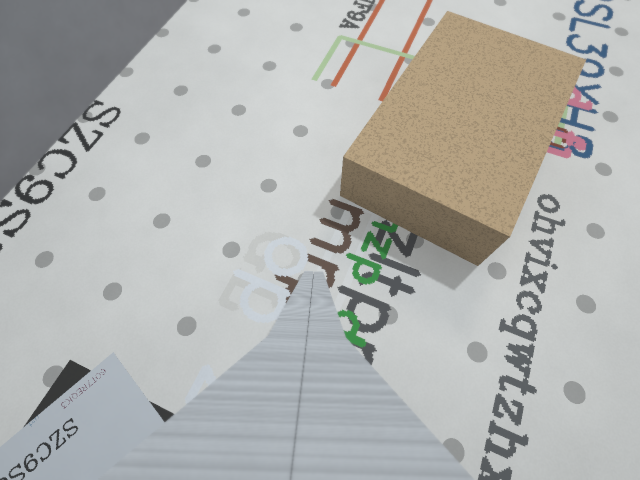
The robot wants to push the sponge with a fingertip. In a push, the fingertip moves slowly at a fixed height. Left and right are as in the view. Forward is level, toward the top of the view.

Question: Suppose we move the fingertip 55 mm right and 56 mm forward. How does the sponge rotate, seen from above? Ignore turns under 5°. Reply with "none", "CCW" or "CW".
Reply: none

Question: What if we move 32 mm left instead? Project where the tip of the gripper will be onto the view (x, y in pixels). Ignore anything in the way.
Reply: [236, 279]

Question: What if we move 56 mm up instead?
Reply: [309, 212]
